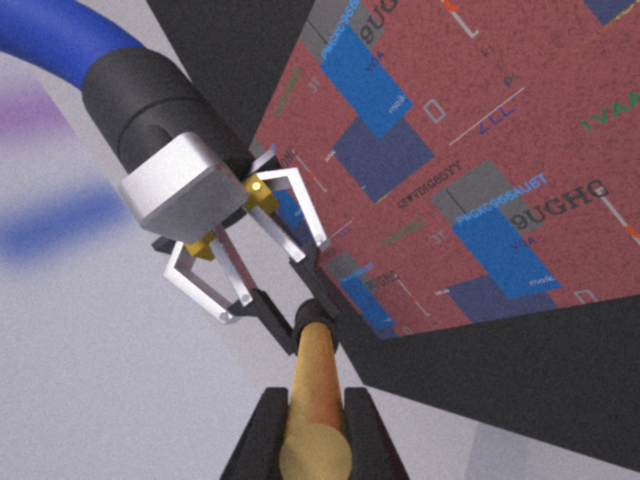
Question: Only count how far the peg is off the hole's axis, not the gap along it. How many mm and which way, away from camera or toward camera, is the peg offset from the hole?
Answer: 2.1 mm toward the camera.
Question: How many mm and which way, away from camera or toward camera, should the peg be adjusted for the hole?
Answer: 2.1 mm away from the camera.
